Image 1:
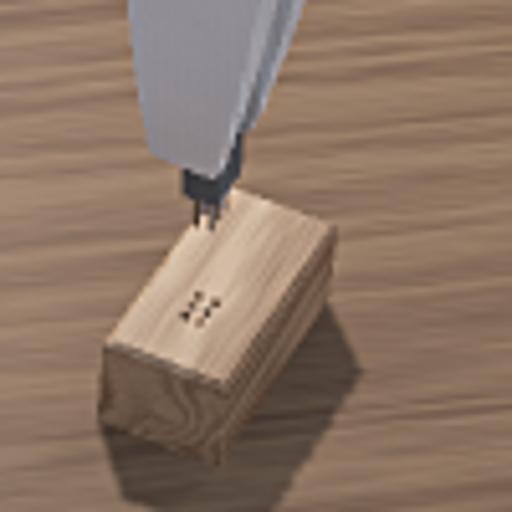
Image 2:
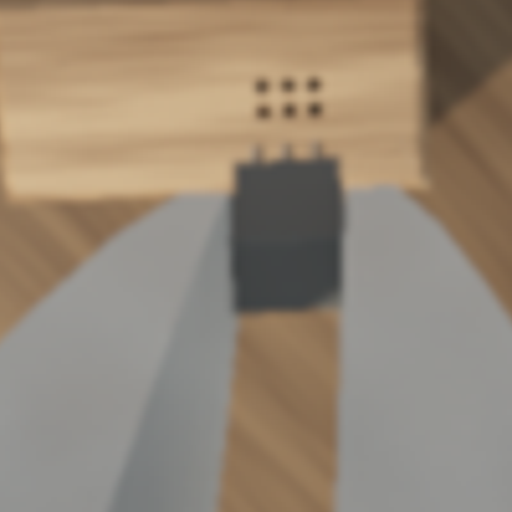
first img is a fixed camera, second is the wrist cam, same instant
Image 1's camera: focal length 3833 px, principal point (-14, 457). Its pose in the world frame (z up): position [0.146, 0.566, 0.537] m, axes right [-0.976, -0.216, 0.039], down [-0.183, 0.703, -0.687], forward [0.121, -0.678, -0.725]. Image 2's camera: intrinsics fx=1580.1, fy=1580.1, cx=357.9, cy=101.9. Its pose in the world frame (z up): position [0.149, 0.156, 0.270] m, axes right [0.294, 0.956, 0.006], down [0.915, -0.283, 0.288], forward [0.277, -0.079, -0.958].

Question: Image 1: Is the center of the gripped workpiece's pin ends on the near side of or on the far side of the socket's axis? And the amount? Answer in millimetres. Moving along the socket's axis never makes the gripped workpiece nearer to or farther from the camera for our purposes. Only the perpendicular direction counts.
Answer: 1 mm to the near side
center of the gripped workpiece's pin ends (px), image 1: (210, 217)
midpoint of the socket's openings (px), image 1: (200, 309)
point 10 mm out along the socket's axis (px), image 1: (205, 263)
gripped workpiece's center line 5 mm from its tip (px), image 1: (211, 193)
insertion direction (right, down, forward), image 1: [-0.04, 0.69, 0.73]
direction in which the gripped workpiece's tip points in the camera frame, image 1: [0.03, 0.68, 0.73]
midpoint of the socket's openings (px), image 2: (289, 98)
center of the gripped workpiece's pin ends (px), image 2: (287, 161)
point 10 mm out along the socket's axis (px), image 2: (285, 129)
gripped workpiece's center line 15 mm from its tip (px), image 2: (289, 234)
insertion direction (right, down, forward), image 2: [-0.01, -0.29, 0.96]
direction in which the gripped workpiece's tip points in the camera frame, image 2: [-0.05, -0.34, 0.94]
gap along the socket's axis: 20 mm
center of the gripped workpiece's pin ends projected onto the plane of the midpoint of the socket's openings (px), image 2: (295, 95)
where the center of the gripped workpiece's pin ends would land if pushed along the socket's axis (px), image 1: (200, 312)
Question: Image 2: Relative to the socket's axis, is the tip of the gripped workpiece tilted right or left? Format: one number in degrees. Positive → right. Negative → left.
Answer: -3
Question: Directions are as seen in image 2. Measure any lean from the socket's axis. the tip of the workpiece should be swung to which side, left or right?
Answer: right
